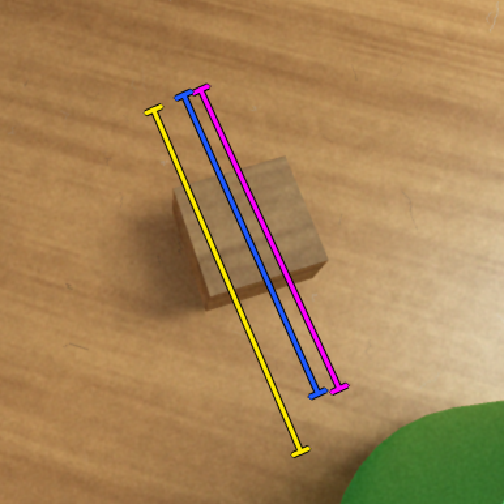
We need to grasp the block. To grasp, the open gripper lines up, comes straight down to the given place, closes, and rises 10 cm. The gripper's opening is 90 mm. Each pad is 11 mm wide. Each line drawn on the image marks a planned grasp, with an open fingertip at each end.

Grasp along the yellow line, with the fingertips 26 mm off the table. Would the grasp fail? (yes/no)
yes
